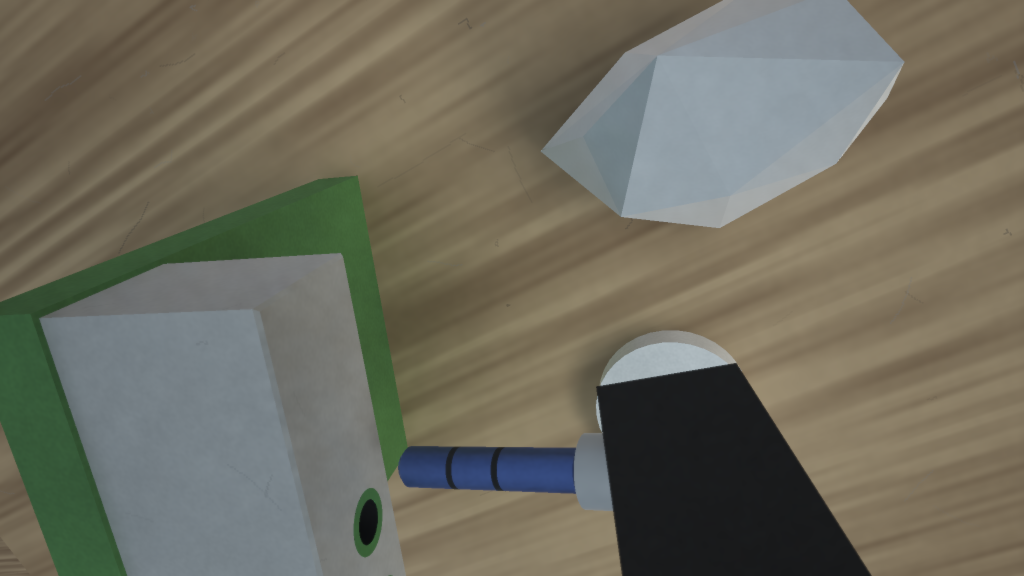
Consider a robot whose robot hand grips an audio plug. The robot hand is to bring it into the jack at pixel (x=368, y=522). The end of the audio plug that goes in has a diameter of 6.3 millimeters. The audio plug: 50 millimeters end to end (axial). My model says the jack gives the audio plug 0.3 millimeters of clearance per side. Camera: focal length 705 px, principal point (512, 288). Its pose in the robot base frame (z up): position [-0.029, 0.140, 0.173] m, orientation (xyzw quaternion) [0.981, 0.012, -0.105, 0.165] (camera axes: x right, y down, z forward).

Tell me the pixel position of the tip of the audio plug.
(405, 466)
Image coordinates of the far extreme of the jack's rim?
(377, 521)
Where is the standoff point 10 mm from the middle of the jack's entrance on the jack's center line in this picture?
(428, 524)
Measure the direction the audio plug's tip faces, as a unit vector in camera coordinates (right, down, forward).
[-0.91, 0.08, 0.41]
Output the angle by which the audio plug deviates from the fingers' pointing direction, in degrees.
72°
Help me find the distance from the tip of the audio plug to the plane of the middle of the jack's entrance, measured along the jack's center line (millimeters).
6.1 mm
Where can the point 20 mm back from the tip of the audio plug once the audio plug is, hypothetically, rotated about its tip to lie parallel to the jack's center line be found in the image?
(529, 468)
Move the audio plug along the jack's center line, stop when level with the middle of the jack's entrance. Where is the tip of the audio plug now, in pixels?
(370, 465)
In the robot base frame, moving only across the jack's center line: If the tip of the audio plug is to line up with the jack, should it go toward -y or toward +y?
-y
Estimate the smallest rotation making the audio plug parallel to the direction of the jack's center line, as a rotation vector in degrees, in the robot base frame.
[-1, 9, -5]
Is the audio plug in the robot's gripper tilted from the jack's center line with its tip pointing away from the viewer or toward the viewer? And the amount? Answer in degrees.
Away, 11°
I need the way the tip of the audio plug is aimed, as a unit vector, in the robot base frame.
[-0.97, -0.20, -0.16]
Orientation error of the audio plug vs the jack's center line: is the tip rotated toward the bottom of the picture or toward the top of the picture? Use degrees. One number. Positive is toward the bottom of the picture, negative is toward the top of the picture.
-1
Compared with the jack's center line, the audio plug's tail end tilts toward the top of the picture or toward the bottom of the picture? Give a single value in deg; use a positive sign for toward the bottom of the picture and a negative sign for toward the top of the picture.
1
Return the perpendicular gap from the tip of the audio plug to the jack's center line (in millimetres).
8.6 mm
